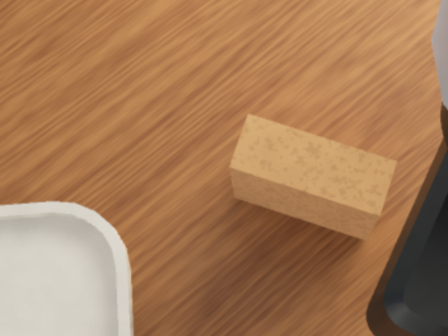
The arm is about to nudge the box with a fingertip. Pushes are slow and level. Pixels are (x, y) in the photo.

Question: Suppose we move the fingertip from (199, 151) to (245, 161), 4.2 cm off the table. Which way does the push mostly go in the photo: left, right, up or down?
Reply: right

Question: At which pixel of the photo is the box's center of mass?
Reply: (310, 180)

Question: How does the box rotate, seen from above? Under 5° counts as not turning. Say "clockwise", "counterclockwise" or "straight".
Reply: straight
